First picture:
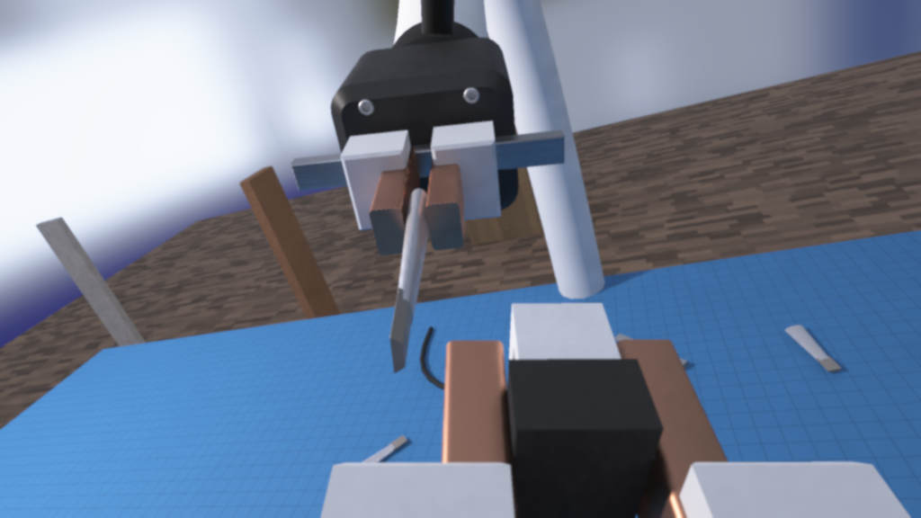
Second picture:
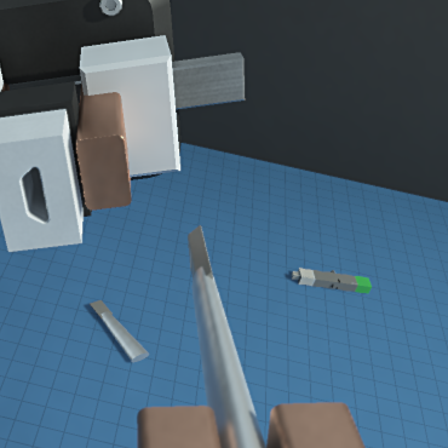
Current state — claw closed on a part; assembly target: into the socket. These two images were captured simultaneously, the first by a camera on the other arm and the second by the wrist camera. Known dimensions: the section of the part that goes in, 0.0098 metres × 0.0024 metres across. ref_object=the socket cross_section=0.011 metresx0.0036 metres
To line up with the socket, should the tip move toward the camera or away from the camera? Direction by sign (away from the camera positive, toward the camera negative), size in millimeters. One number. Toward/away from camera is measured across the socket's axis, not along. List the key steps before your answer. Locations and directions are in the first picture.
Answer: The first picture: tip at (397, 356), socket at (551, 353)
The second picture: tip at (195, 249), socket at (34, 196)
Let g be the gap along the axis, d the offset away from the first picture's camera, and s the offset to the right in the first picture
s ≈ -27.3 mm
In the first picture it looks 4.1 mm out along the axis: 0.71 g - 0.69 d - 0.15 s = 4.1
In the second picture it looks 3.6 mm out along the axis: 0.44 g + 0.84 d + 0.31 s = 3.6
Solving: g = 9.3 mm, d = 9.5 mm
Final answer: -9.5

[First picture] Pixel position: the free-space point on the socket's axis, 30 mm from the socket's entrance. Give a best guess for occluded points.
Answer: (532, 253)

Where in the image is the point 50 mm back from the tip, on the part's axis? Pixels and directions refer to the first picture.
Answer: (418, 224)

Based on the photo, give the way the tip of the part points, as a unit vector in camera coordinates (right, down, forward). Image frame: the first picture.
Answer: [-0.01, 0.56, -0.83]

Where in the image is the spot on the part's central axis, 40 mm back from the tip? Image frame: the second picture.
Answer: (230, 410)

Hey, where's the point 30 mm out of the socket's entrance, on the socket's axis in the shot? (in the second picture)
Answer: (17, 288)

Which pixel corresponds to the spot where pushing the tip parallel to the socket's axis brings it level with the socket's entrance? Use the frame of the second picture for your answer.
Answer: (190, 224)

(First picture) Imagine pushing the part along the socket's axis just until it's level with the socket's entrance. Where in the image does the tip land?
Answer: (392, 393)
